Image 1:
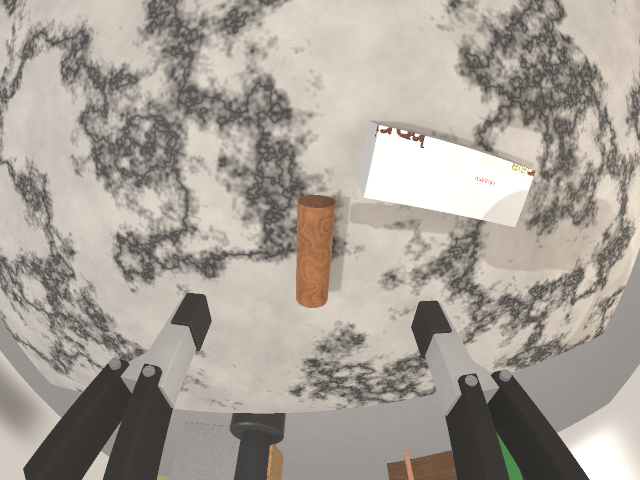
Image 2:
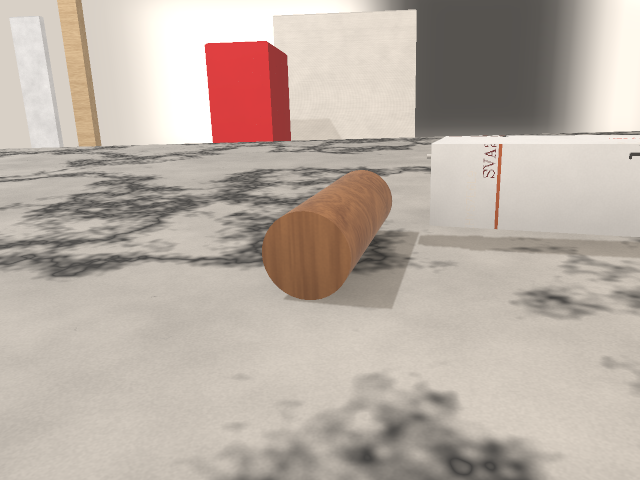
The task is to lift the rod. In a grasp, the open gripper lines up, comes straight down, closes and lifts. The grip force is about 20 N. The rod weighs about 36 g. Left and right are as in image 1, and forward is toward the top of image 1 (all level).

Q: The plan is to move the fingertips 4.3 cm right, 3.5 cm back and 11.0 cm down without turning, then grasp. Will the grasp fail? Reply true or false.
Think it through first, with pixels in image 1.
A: Open fingertips: (310, 254) and (419, 257)
Their height above the table: 1.8 cm
Way in: a finger hits the rod at (309, 268).
Answer: true
